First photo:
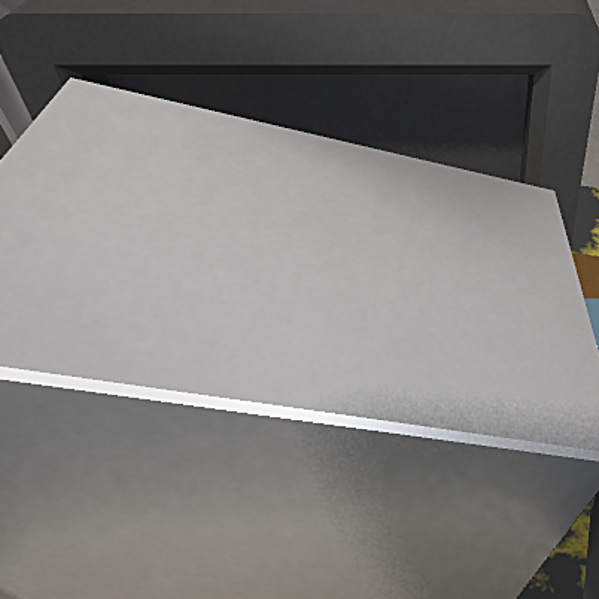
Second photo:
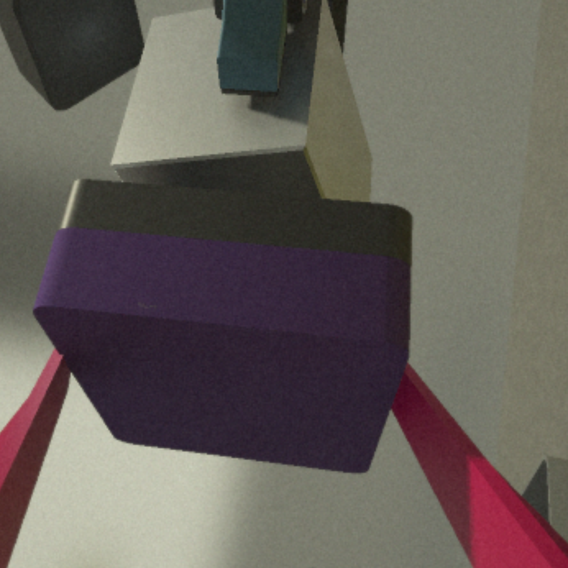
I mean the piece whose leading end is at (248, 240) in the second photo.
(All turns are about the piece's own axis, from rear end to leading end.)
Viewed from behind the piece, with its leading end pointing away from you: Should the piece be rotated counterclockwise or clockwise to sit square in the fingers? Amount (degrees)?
15° counterclockwise
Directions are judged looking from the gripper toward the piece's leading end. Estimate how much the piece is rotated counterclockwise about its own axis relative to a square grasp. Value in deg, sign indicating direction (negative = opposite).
-15
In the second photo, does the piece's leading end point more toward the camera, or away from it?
toward
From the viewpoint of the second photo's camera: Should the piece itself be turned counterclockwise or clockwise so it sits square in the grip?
clockwise
